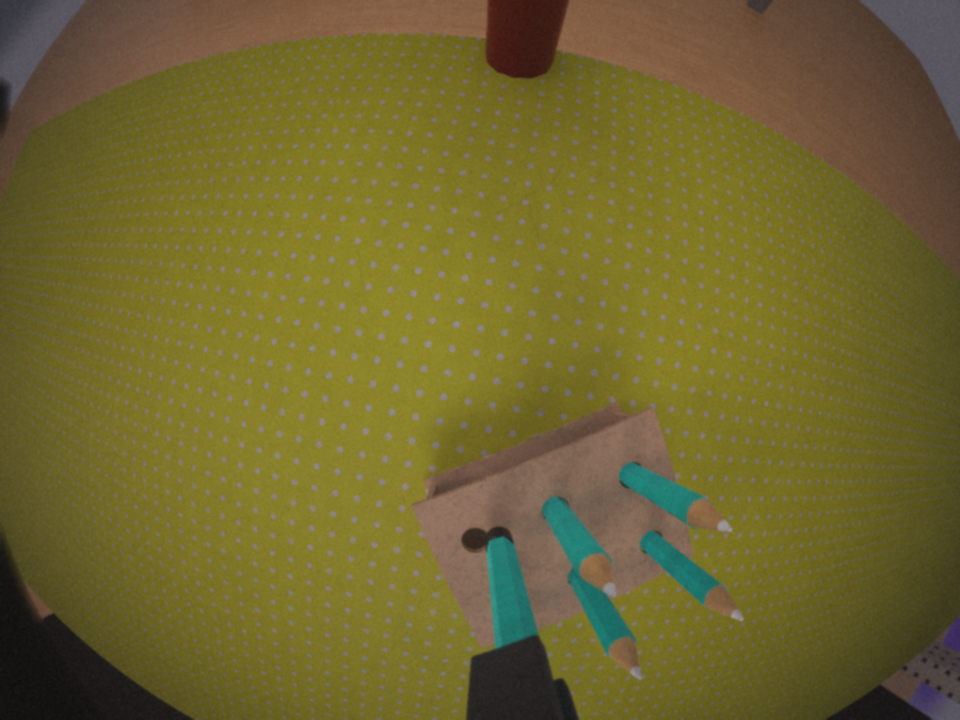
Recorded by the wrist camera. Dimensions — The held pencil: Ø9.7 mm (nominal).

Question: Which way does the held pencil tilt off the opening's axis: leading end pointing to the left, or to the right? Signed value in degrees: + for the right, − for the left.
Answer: 0
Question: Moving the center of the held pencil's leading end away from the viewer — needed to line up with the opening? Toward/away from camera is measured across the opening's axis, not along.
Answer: yes
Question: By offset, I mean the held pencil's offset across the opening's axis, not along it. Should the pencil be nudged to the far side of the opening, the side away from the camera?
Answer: Yes
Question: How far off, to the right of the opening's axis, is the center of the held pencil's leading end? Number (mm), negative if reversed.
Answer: 8.4
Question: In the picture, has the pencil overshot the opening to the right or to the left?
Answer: It has overshot to the right.
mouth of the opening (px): (475, 540)
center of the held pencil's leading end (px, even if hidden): (498, 537)
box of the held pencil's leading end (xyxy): [487, 527, 509, 547]
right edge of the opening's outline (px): (489, 539)
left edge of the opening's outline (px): (461, 541)
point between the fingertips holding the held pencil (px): (522, 676)
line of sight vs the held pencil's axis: 23 degrees
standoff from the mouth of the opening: 6.3 mm
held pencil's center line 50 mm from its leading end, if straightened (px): (512, 615)
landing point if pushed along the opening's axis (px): (497, 531)
